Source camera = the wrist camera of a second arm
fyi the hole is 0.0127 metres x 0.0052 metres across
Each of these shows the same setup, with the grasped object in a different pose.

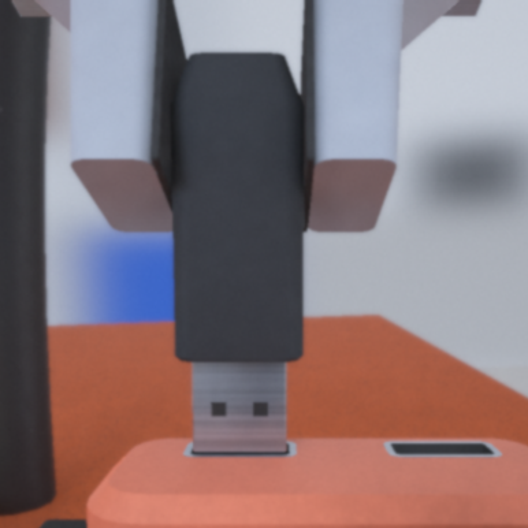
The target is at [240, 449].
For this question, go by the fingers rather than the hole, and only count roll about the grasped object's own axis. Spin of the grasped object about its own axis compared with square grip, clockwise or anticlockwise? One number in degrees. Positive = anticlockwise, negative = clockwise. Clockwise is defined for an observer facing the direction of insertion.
0

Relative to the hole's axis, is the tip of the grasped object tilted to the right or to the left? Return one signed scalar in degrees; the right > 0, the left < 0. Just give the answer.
0

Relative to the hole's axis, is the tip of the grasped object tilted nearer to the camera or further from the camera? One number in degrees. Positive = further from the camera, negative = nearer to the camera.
0

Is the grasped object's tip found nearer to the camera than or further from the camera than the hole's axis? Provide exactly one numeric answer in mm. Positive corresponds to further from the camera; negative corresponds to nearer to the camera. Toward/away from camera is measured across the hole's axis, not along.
0.0
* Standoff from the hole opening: 0.2 mm

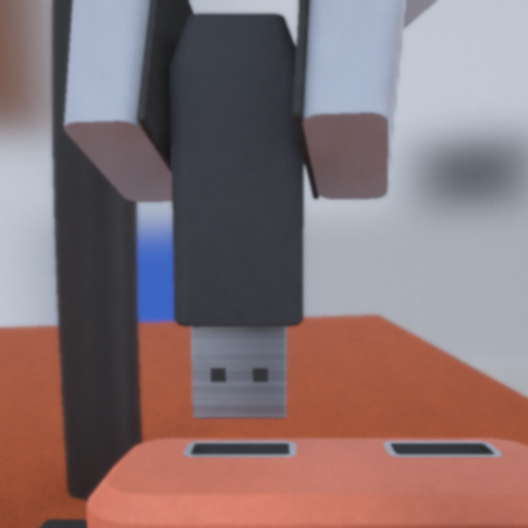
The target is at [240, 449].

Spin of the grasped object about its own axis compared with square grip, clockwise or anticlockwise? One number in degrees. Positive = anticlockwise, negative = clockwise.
9

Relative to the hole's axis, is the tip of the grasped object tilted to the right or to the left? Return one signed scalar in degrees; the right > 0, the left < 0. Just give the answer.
0

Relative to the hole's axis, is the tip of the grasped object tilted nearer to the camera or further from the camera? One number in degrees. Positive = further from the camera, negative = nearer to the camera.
0

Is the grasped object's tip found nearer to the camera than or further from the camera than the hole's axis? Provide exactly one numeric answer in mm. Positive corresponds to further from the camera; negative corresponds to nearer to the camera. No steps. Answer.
0.0
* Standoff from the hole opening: 4.6 mm

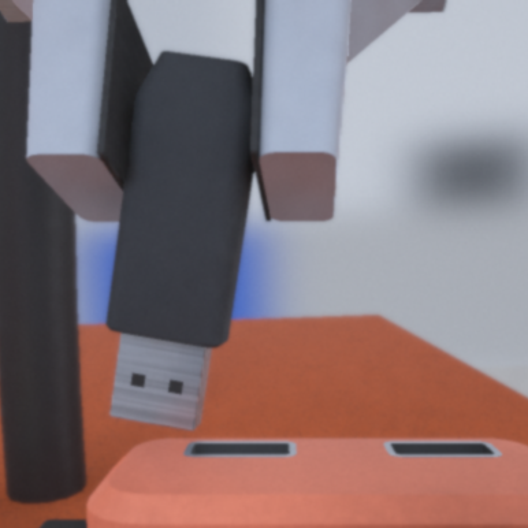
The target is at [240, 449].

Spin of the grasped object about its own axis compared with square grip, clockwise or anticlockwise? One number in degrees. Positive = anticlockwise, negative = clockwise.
-2

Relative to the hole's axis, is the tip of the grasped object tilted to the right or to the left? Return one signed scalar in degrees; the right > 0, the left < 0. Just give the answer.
-9

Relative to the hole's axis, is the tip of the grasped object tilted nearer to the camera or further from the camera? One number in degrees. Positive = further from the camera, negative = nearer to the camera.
1

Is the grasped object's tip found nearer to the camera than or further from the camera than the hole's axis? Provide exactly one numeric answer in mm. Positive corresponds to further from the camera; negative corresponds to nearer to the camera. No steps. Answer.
7.9
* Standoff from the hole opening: 2.2 mm

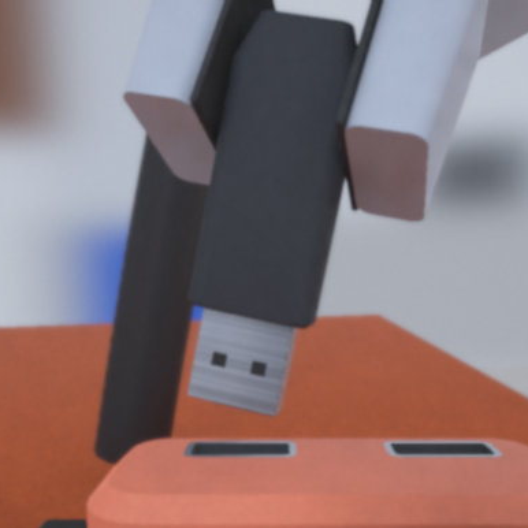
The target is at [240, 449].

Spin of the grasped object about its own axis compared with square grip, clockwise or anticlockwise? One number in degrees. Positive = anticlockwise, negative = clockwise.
5

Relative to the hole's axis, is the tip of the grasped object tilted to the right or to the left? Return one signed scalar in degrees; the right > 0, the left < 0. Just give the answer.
-11

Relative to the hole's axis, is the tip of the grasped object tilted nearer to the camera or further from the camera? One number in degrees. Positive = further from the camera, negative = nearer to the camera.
1

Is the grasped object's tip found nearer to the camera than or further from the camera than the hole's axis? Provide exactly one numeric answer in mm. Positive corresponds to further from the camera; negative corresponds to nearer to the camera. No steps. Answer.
1.5
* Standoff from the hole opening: 5.7 mm
